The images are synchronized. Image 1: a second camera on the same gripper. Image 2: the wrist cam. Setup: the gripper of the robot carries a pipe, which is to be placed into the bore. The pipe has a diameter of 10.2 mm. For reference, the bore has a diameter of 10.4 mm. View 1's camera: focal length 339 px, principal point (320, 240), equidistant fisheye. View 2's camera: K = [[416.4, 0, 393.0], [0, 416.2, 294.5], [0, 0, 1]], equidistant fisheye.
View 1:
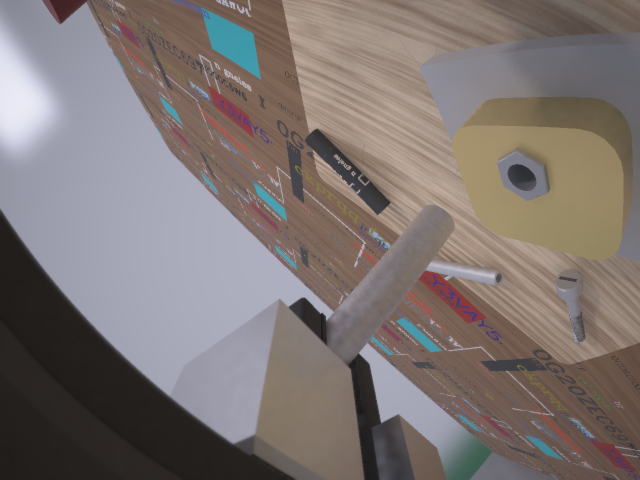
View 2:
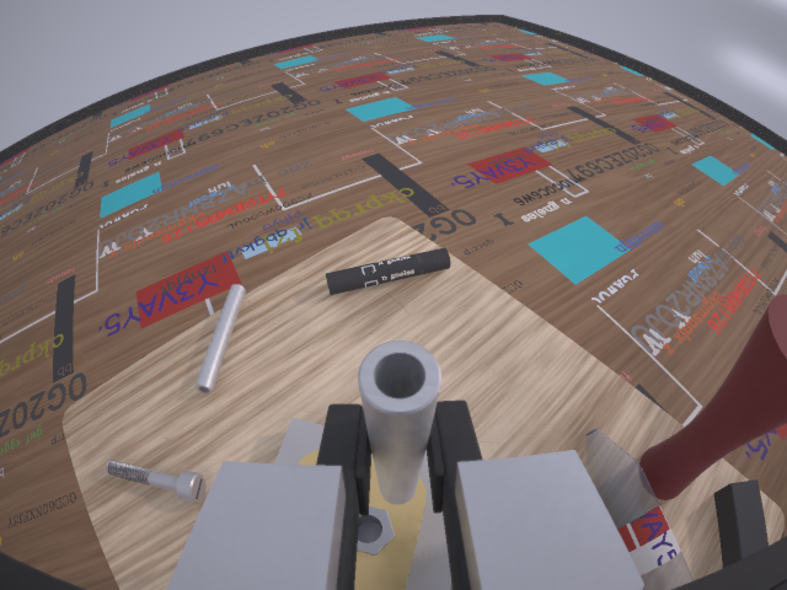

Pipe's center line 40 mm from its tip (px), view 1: (342, 337)
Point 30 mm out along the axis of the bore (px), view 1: (478, 243)
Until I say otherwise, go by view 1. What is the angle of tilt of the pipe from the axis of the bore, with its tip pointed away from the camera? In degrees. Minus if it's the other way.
5
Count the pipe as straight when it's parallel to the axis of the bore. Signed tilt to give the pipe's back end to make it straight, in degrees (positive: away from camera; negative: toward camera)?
+5°
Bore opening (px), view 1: (521, 177)
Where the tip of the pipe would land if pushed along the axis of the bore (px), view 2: (399, 512)
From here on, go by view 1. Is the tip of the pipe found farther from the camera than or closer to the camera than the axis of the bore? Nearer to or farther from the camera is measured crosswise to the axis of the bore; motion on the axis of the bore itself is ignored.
Closer
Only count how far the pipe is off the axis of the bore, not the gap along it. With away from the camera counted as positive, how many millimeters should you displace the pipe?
1.4 mm
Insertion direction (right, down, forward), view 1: [0.69, -0.68, 0.25]
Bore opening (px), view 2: (367, 528)
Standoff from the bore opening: 33.1 mm
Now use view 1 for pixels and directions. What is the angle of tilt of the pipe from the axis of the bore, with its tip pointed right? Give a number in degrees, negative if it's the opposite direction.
-2
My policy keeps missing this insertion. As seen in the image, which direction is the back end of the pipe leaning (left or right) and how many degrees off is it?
Right, 2 degrees
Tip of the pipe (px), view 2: (397, 487)
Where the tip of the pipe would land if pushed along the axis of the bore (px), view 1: (492, 151)
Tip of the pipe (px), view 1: (438, 219)
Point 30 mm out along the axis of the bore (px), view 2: (358, 510)
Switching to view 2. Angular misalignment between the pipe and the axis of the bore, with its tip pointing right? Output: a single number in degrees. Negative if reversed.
-1
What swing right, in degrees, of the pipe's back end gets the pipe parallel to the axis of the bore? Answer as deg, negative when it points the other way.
-1
